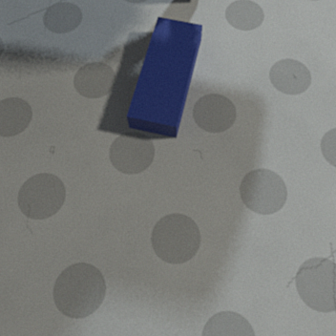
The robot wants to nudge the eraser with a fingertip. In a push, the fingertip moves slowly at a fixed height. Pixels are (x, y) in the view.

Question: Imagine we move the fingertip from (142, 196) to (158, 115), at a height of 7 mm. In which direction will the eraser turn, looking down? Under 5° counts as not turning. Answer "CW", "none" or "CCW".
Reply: none
